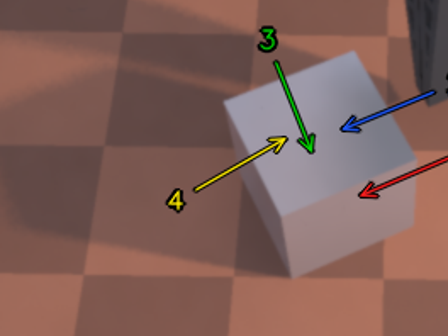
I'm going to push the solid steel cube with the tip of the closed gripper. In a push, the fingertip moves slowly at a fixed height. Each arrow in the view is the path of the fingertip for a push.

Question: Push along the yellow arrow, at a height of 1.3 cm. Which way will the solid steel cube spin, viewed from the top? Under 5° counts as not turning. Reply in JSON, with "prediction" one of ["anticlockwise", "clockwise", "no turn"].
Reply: {"prediction": "clockwise"}
